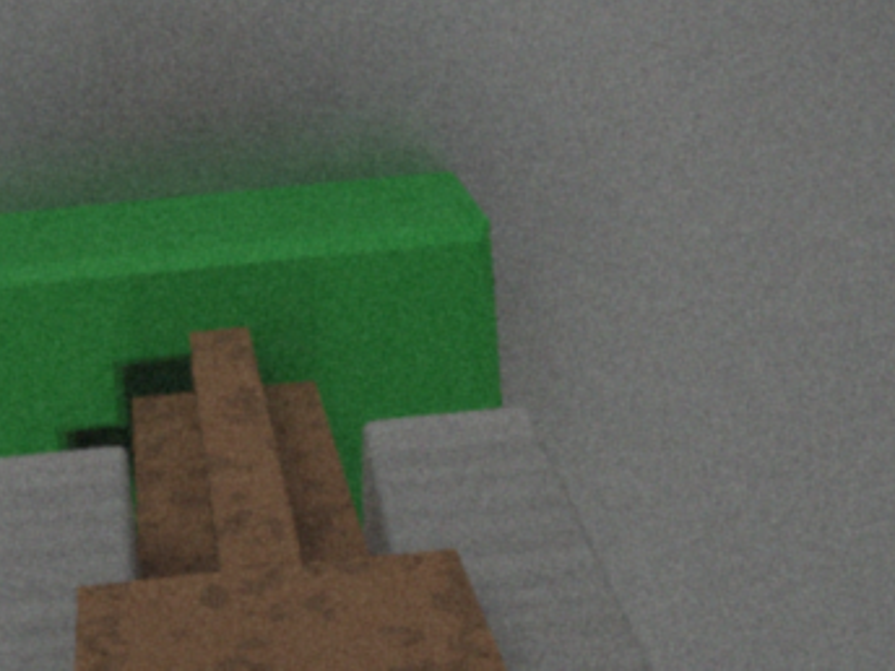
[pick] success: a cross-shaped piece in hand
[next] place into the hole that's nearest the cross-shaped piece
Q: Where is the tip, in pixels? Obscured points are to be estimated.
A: x=226, y=417

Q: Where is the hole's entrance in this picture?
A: x=173, y=464

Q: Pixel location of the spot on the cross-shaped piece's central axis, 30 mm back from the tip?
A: x=263, y=638

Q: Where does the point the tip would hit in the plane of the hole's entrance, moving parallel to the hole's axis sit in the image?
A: x=225, y=416

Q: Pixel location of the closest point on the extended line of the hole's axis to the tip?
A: x=173, y=465

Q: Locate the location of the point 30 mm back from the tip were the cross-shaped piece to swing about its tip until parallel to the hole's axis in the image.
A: x=263, y=638

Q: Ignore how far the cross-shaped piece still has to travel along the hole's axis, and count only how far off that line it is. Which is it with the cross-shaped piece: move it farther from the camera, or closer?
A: Move it farther from the camera, 3 mm.

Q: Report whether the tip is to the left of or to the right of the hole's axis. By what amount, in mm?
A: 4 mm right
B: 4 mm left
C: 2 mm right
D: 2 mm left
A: A
